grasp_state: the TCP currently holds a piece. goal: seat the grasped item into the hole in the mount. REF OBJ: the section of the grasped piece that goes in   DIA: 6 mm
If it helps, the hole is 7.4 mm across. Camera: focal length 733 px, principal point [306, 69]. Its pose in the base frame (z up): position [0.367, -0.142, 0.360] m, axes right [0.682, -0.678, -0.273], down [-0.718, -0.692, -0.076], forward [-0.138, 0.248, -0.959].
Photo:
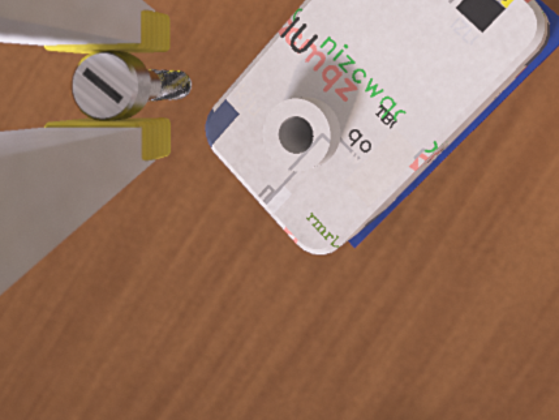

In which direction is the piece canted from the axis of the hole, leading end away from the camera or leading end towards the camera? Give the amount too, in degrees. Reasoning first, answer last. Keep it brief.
Leading end at [178, 84]
30 mm back along its center line: [116, 85]
If it were straight, that would be at [86, 89]
The difference has a component of 28.3 px towards the camera
At about 5.06 px/mm, that's 28.3 / 5.06 = 5.6 mm
Its back end leans asin(5.6 / 30) = 11° that way, so its leading end points away from the camera
So: 11° away
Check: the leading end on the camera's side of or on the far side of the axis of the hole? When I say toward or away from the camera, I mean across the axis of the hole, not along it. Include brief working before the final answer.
Leading end at [178, 84], hole at [295, 134]
Gap along the axis ≈ 2.1 mm
Pushed straight in, it lands at [183, 84]
Its miss has a component of 104.9 px away from the camera
Scale that way ≈ 4.47 px/mm
Offset = 104.9 / 4.47 = 23.5 mm
So: Far side
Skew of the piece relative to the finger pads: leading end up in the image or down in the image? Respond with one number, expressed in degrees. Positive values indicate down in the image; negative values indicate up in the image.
0
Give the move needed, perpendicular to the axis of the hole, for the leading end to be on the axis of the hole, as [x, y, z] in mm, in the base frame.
[10.2, -24.8, 1.2]
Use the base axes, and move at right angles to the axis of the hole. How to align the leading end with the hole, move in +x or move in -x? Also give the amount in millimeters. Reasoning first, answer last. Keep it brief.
Move down in the image ≈ 13.0 mm, along [-0.62, -0.78, -0.07]
Move away from the camera ≈ -23.5 mm, along [-0.78, 0.62, -0.09]
x: 13.0 × -0.62 + -23.5 × -0.78 = 10.3 mm
So: 10.3 mm +x
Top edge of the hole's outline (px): [293, 116]
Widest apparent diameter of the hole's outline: 38 px
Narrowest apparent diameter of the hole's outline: 35 px
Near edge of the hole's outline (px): [313, 132]
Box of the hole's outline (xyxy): [278, 116, 313, 153]
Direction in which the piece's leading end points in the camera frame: [0.17, 0.02, 0.99]
